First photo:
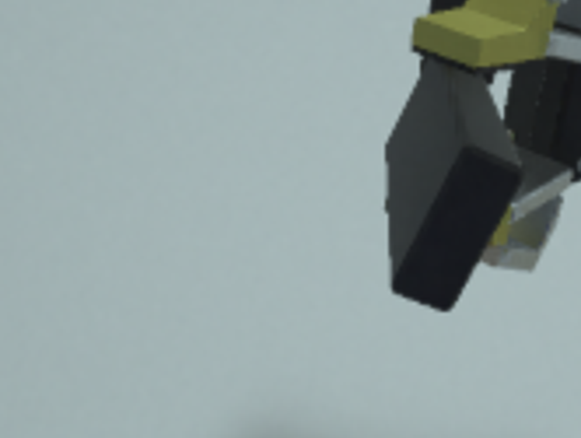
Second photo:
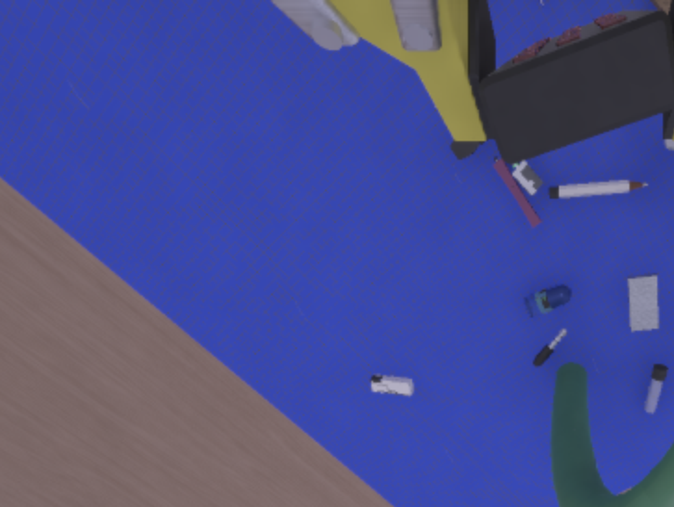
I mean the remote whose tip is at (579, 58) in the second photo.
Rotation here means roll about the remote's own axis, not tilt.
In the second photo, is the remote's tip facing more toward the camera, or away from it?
Away
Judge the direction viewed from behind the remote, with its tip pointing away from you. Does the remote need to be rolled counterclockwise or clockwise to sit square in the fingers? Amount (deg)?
Clockwise, 16°
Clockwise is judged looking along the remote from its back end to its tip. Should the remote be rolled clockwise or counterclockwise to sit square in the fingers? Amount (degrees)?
Clockwise, 16°
